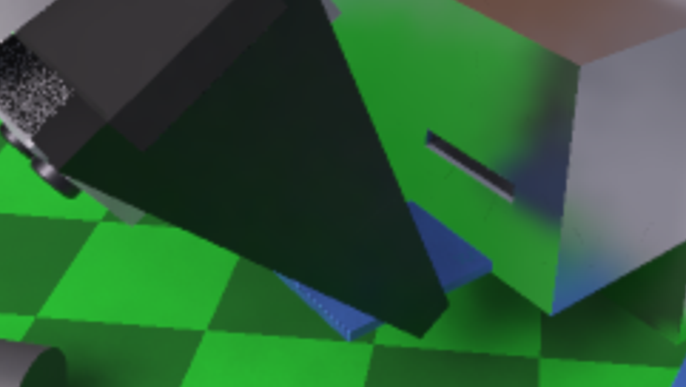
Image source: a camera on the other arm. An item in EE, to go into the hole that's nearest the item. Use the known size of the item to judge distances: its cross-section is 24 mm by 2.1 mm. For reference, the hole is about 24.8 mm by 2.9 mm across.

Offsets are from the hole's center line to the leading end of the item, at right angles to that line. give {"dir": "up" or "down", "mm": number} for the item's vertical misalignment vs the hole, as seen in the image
{"dir": "down", "mm": 11}
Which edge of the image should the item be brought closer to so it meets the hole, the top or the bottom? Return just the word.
top
